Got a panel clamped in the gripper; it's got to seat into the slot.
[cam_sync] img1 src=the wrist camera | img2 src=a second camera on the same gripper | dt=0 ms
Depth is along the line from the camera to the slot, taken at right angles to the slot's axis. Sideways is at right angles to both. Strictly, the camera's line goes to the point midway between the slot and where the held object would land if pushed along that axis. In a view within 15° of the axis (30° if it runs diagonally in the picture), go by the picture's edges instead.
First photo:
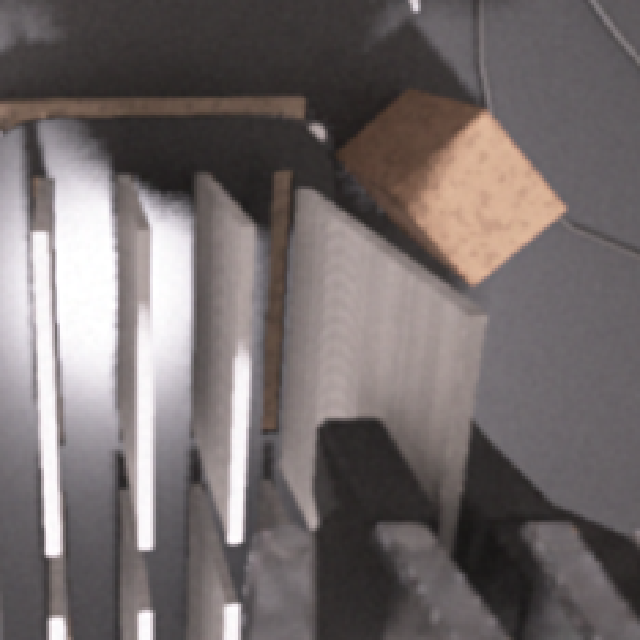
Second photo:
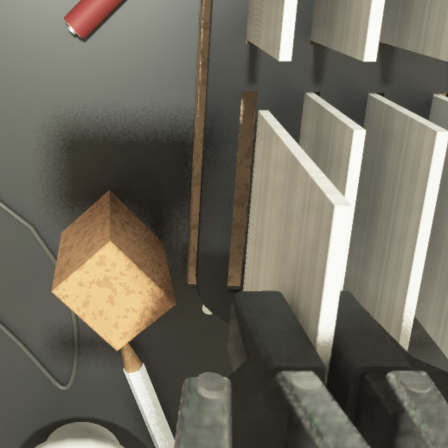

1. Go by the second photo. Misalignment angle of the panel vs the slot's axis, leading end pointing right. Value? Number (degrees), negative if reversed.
0

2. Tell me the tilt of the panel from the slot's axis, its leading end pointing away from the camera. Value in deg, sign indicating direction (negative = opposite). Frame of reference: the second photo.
0

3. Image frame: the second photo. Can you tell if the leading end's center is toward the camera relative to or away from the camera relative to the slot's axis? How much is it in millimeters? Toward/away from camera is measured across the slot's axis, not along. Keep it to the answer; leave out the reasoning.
away, 1 mm
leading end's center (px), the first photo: [294, 335]
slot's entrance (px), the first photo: [276, 310]
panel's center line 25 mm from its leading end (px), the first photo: [331, 386]
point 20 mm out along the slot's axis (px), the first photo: [300, 342]
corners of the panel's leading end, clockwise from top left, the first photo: [297, 189], [309, 189], [291, 465], [280, 466]
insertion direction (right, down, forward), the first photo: [-0.09, -0.30, 0.95]
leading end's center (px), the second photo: [253, 222]
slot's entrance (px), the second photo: [241, 197]
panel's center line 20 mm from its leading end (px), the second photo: [266, 253]
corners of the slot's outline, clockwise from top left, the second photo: [242, 90], [257, 91], [240, 292], [226, 292]
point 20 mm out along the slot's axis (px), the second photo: [251, 222]
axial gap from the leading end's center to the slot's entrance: 18 mm
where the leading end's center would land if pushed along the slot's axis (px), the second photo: [244, 200]
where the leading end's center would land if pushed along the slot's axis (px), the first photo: [272, 306]

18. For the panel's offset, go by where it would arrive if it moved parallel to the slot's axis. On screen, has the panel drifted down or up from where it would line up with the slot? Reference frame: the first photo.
Up

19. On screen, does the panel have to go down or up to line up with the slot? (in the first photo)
Down
